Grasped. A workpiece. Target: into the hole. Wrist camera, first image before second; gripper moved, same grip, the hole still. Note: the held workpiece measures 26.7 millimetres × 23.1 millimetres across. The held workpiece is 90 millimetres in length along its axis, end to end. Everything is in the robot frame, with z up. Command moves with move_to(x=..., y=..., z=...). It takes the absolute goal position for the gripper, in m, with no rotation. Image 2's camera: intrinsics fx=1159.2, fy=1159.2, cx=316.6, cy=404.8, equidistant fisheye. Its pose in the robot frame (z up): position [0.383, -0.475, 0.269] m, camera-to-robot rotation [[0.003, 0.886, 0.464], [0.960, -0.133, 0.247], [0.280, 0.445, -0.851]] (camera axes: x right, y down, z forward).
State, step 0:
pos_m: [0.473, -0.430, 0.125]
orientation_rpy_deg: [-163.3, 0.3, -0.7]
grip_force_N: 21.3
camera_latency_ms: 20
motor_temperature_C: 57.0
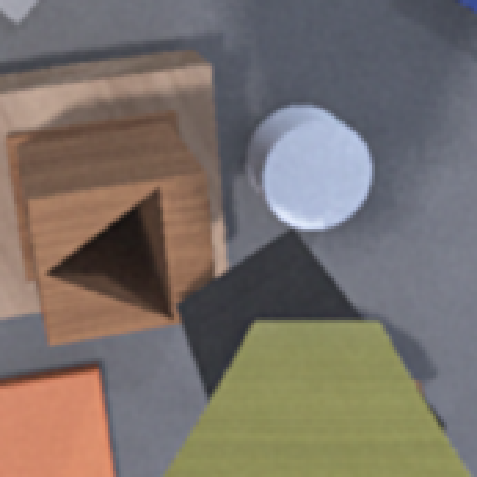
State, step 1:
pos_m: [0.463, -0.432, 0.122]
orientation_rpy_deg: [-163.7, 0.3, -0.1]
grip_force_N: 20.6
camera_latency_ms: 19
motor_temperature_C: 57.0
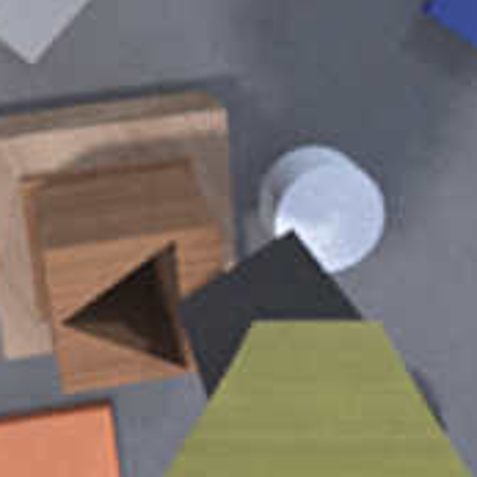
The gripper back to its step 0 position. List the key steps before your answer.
Now at [0.463, -0.432, 0.122]
Move by [0.010, 0.002, 0.003]
x: 0.463 + 0.010 = 0.473
y: -0.432 + 0.002 = -0.430
z: 0.122 + 0.003 = 0.125
Answer: move_to(x=0.473, y=-0.430, z=0.125)
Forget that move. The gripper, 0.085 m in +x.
move_to(x=0.548, y=-0.432, z=0.122)
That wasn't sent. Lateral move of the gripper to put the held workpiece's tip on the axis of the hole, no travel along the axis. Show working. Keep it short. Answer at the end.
Now at [0.463, -0.432, 0.122]
Move by [0.001, -0.022, 0.000]
x: 0.463 + 0.001 = 0.464
y: -0.432 - 0.022 = -0.454
z: 0.122 + 0.000 = 0.122
Answer: move_to(x=0.464, y=-0.454, z=0.122)
